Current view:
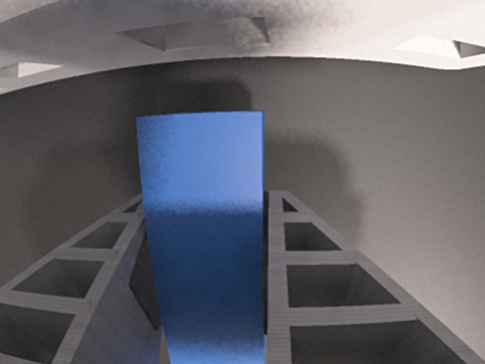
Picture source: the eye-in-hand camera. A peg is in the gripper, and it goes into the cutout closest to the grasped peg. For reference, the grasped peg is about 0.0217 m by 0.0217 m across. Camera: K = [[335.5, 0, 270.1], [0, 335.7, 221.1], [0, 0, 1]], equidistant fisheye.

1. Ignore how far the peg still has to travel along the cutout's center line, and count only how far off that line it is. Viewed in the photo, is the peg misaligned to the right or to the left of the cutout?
Right
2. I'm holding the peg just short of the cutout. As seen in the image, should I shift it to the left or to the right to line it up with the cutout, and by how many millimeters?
To the left, 0.9 mm
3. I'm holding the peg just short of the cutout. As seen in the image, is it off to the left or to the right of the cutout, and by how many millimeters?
To the right, 0.9 mm
